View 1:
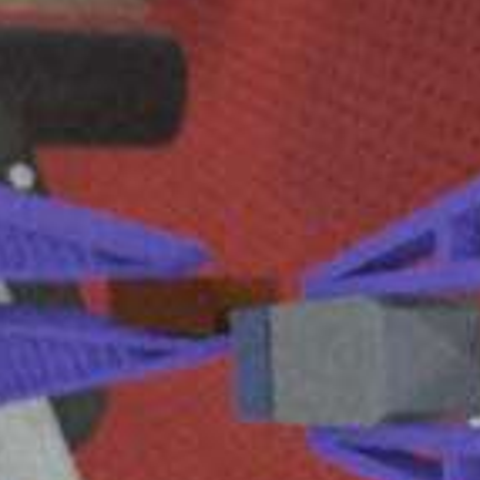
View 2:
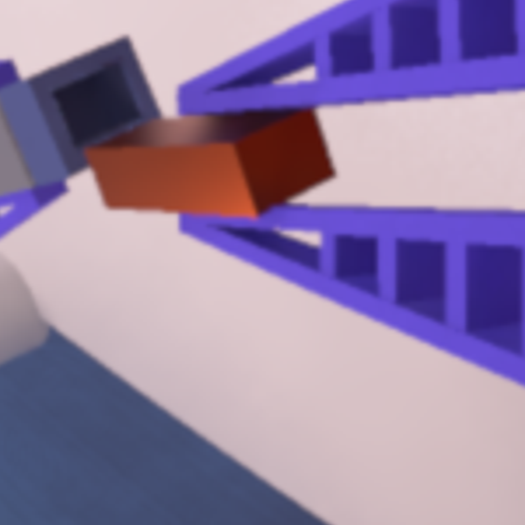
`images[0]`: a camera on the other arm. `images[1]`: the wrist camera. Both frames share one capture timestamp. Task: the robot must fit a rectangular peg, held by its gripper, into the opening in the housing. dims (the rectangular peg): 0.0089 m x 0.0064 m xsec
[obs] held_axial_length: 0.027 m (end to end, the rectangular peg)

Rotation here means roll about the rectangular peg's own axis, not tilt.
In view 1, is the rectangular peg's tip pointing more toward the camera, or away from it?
Toward
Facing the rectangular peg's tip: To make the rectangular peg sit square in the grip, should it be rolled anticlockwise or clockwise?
Anticlockwise
